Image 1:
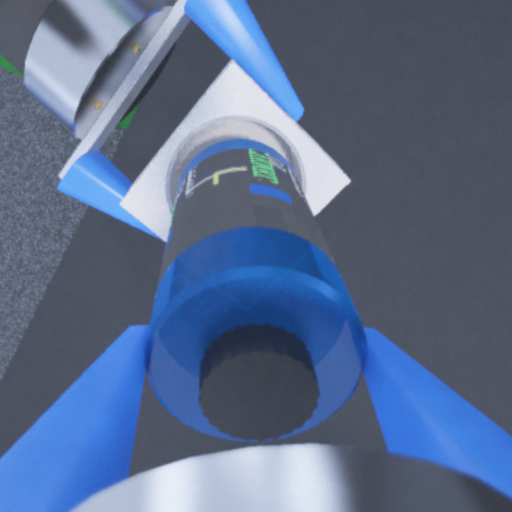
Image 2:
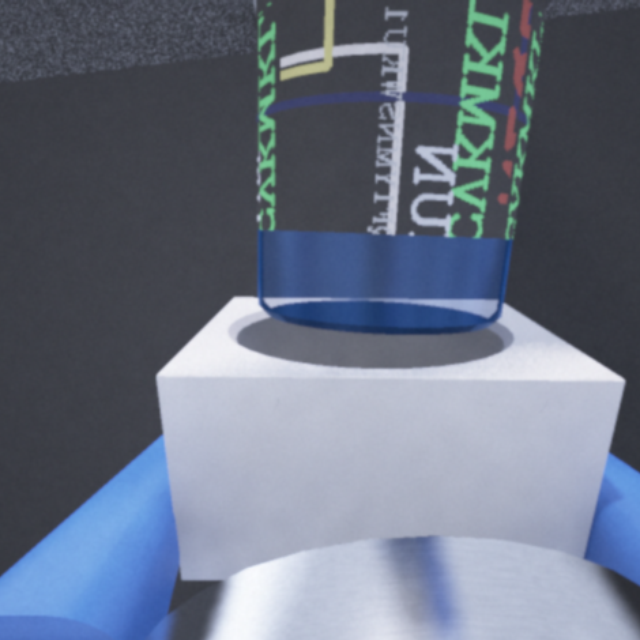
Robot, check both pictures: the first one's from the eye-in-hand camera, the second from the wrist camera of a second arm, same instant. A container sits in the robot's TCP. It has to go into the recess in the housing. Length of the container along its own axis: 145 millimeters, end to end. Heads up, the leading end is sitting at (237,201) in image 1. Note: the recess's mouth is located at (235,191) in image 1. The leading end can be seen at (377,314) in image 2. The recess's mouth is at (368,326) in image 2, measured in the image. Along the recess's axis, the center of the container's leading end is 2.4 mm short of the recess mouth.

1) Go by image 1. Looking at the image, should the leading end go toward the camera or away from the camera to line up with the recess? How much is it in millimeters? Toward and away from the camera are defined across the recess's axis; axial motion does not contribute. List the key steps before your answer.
Image 1: leading end at (237,201), recess at (235,191)
Image 2: leading end at (377,314), recess at (368,326)
Let g be the gap along the axis, d the offset away from image 1's camera, and s the offset to the right in image 1
s ≈ 1.1 mm
In image 1 it looks 5.0 mm out along the axis: 0.26 g + 0.96 d - 0.01 s = 5.0
In image 2 it looks 3.3 mm out along the axis: 0.97 g + 0.17 d + 0.15 s = 3.3
Solving: g = 2.4 mm, d = 4.6 mm
Final answer: 4.6 mm toward
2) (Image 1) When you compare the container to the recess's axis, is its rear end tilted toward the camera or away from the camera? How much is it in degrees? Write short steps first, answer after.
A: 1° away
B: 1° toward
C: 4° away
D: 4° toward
If it were straight, the container would be seen about 16° from end-on
It's seen about 20° from end-on
Its rear end leans 20 - 16 = 4° away from the camera, so its leading end points toward the camera
Final answer: C
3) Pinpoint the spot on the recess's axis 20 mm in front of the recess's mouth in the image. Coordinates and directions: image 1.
(235,202)
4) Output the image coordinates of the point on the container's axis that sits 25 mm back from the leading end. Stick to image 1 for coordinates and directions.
(239,219)
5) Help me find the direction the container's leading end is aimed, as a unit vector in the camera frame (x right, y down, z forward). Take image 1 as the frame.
[0.00, -0.55, 0.84]
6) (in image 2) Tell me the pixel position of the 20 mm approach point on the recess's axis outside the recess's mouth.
(371,245)
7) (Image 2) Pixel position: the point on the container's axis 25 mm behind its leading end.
(383,213)
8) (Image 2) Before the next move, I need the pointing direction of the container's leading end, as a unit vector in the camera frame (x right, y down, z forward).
[-0.03, 0.95, 0.32]
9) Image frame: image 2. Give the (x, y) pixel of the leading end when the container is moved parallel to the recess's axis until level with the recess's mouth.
(376,323)
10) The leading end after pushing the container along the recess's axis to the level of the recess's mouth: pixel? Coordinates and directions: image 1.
(237,199)
